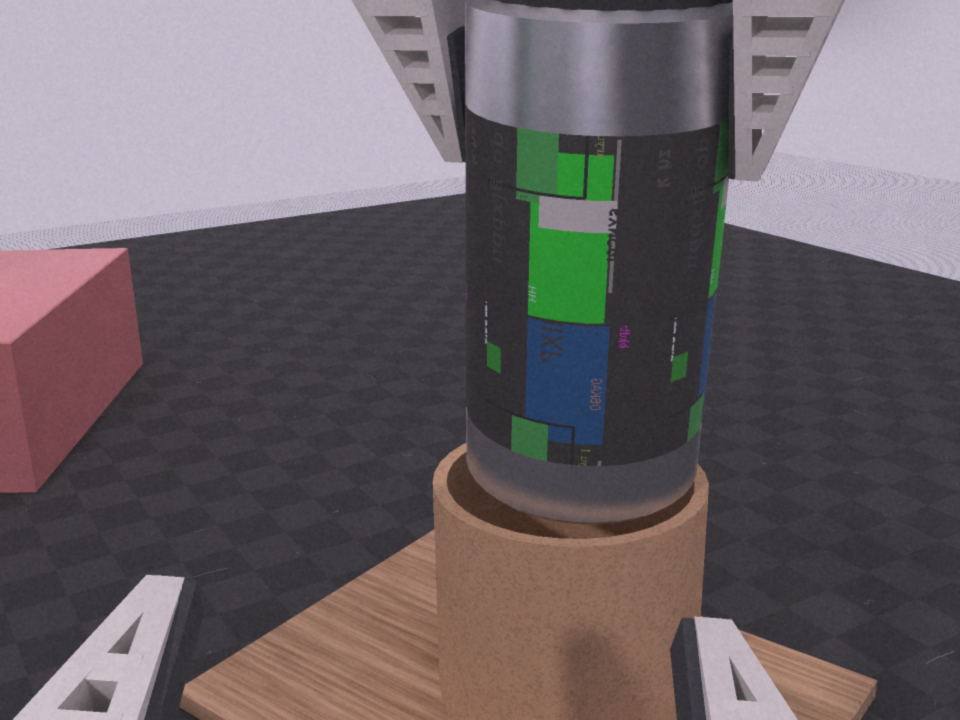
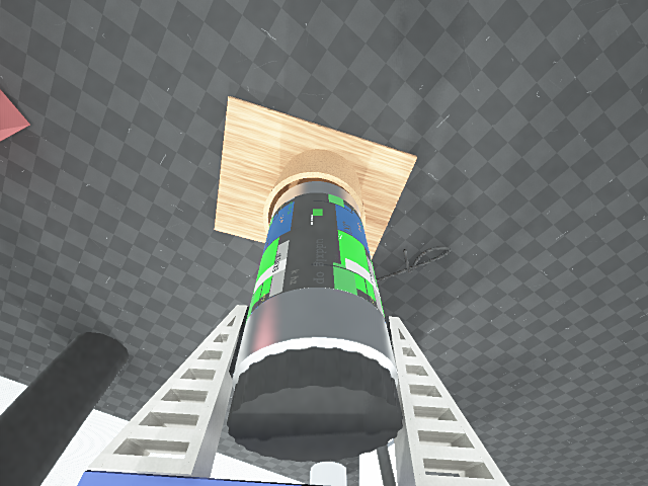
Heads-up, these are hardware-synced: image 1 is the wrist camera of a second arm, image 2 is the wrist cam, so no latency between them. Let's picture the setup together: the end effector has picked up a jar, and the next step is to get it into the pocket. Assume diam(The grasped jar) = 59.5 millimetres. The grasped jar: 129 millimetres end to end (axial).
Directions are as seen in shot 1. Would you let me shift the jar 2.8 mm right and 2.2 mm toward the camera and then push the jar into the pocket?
Not yet. That move goes the wrong way. Swing the jar's back end 6° away from the camera, pivoting on its leading end. Move the jar 2.8 mm left and 2.2 mm toward the camera. Then slide it straight in.

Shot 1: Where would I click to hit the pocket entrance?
(569, 477)

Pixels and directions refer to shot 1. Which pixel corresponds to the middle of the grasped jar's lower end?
(580, 462)

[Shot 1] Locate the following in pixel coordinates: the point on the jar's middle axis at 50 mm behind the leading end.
(589, 284)

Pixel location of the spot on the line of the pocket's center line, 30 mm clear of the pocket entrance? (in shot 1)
(570, 369)

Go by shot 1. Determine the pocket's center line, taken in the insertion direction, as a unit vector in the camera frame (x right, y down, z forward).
[0.02, 0.94, 0.34]

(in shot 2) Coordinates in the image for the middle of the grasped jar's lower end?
(316, 220)

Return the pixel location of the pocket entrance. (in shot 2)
(314, 222)

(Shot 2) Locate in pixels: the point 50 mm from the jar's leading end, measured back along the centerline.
(316, 269)

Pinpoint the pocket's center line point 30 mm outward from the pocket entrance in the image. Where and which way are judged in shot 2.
(310, 244)

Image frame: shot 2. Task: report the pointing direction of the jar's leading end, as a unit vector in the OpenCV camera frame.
[-0.03, -0.60, 0.80]

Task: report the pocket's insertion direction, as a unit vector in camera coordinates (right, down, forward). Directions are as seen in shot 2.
[0.03, -0.52, 0.86]

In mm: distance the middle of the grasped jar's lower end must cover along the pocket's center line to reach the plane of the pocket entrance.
3.3 mm

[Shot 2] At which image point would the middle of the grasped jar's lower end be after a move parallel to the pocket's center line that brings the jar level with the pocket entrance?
(317, 218)

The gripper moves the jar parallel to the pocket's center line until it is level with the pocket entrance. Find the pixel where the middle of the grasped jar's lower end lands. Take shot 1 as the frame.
(580, 474)
